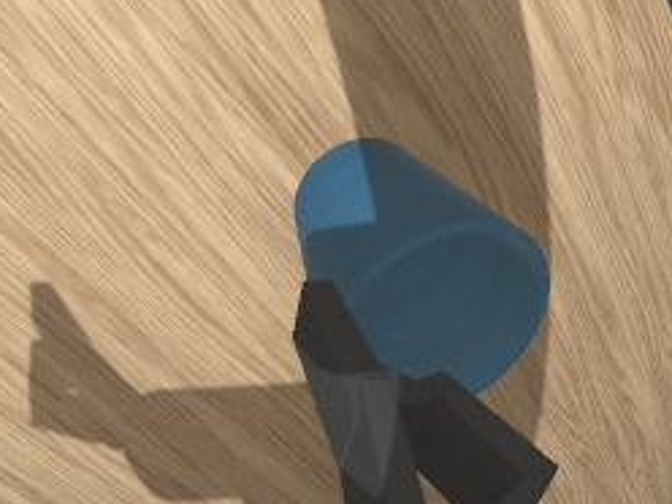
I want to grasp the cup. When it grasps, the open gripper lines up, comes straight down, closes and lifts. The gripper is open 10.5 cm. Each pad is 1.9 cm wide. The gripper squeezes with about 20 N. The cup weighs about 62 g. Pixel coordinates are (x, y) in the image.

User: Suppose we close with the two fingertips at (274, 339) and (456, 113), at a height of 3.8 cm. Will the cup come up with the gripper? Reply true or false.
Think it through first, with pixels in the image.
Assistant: Way in: clear.
The fingers overlap it by 4.7 cm from their tips.
Width at the pads: 7.7 cm
Once gripped, the pads press on it head-on.
Weight: about 62 g
Center of mass: (393, 253), 1.4 cm horizontally from the middle of where it's gripped
The pads can hold that.
Answer: true
